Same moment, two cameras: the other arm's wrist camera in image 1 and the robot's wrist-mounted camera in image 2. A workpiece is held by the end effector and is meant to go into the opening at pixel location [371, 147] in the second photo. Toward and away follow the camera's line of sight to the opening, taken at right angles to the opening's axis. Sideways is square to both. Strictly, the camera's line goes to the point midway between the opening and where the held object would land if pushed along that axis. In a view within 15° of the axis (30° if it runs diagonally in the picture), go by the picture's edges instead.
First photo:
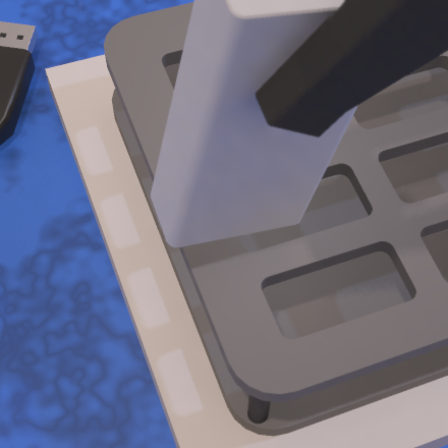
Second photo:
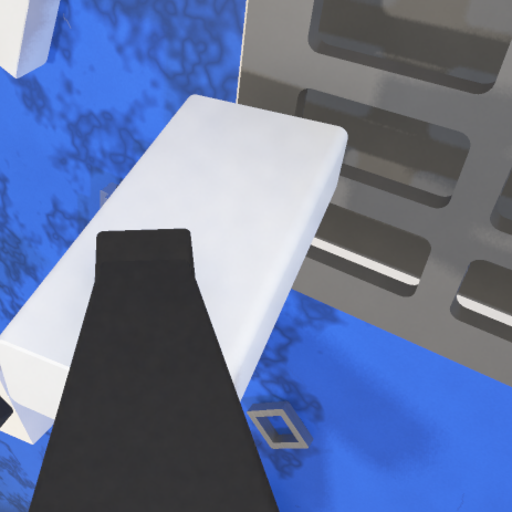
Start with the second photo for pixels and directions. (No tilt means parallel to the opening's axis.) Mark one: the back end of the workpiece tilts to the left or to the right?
right
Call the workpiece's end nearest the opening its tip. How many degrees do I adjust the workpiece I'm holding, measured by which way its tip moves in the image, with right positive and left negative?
11°
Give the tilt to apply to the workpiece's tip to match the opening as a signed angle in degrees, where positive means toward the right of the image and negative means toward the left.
+11°
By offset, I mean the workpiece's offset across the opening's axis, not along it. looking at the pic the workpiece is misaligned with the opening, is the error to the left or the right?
to the left
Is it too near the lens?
No
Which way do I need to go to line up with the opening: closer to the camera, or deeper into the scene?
Closer to the camera.
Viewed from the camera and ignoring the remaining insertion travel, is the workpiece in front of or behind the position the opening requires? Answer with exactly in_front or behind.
behind
